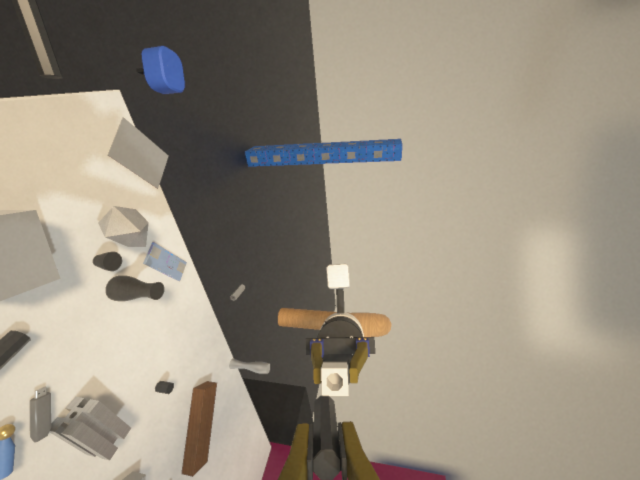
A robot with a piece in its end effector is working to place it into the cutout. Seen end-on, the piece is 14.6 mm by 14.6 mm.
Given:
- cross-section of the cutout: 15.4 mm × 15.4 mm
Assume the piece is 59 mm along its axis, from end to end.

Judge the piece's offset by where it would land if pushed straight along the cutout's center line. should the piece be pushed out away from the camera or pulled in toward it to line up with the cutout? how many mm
pushed out away from the camera, 1.9 mm

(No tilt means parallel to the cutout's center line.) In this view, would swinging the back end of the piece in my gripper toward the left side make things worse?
No

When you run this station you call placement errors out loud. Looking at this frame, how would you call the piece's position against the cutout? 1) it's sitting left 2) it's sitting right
1

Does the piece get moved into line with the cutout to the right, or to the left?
right

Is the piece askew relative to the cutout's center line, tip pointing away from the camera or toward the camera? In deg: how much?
2° toward

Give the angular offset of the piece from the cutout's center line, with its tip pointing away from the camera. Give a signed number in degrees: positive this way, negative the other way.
-2
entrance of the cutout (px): (334, 382)
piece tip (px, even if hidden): (324, 405)
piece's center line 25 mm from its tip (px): (325, 425)
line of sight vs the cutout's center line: 20°
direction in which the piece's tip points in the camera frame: [-0.02, 0.08, 1.00]
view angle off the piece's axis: 27°
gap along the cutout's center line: 54.0 mm
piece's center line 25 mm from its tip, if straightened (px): (320, 423)
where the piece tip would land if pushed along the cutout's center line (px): (329, 378)
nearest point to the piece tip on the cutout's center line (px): (330, 409)
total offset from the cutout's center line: 5.2 mm
